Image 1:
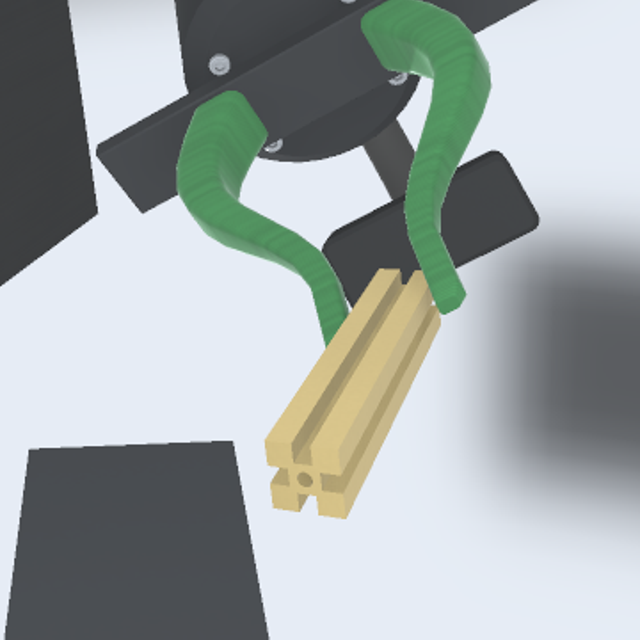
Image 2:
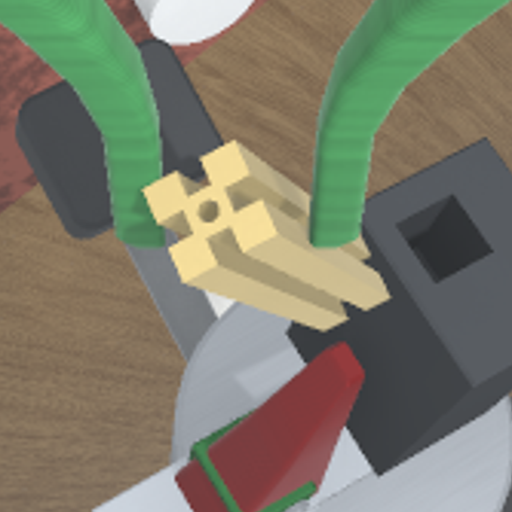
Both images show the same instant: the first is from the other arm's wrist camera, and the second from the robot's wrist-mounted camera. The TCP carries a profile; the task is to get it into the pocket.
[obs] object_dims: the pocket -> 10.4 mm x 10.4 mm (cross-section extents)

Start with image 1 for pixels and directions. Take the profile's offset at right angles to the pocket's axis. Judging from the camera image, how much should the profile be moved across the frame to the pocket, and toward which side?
18.9 mm toward the left
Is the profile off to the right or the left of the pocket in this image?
The right
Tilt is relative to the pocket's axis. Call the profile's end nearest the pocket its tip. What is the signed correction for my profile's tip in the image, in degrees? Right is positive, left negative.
28°
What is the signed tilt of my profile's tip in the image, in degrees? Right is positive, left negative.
-28°
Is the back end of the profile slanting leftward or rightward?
It slants rightward.
